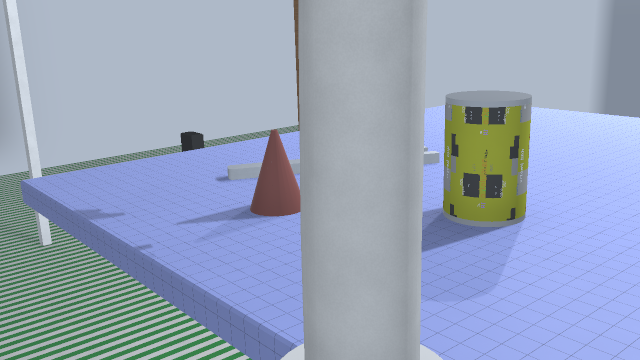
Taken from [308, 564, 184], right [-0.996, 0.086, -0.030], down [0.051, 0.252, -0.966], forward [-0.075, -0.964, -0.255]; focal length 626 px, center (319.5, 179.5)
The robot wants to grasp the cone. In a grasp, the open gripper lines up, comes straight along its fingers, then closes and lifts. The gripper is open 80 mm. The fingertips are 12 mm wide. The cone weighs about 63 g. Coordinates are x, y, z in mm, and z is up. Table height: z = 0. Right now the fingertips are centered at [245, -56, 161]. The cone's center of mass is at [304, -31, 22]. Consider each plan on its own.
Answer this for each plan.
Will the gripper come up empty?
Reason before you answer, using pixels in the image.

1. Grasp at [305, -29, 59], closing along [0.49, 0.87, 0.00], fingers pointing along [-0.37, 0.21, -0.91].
Open fingertips: [253, 158] and [292, 141]
Their height above the table: 59 mm
Way in: clear.
The fingers overlap it by 19 mm from their tips.
Width at the pads: 17 mm
Once gripped, the pads press on it about 20° from head-on.
Weight: about 63 g
Center of mass: [276, 186]
The pads can hold that.
Answer: No.

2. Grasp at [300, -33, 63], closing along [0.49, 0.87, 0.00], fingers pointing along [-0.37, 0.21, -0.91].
Open fingertips: [258, 153] and [297, 136]
Their height above the table: 63 mm
Way in: clear.
The fingers overlap it by 16 mm from their tips.
Width at the pads: 15 mm
Once gripped, the pads press on it about 20° from head-on.
Weight: about 63 g
Center of mass: [276, 186]
The pads can hold that.
Answer: No.

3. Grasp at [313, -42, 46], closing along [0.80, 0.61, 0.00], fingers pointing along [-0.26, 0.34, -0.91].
Open fingertips: [233, 167] and [297, 153]
Their height above the table: 46 mm
Way in: clear.
The fingers overlap it by 5 mm from their tips.
They only catch its edge, so the first finger pushes it aside.
Answer: Yes.

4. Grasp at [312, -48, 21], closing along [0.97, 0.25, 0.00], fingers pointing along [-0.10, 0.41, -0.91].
Open fingertips: [229, 187] and [306, 178]
Their height above the table: 21 mm
Way in: clear.
The fingers overlap it by 10 mm from their tips.
They meet a corner or a slope.
That's too steep for friction to hold.
Answer: Yes.

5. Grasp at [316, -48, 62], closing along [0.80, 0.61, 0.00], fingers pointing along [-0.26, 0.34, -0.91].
Open fingertips: [228, 150] and [293, 137]
Their height above the table: 62 mm
Way in: clear.
Between the pads: nothing. They close 10 mm to the side of it.
Answer: Yes.

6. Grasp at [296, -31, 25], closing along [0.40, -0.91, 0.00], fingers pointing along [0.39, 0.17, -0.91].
Open fingertips: [267, 174] and [303, 192]
Their height above the table: 25 mm
Way in: clear.
The fingers overlap it by 25 mm from their tips.
Width at the pads: 37 mm
Once gripped, the pads press on it about 20° from head-on.
Weight: about 63 g
Center of mass: [276, 186]
The pads can hold that.
Answer: No.
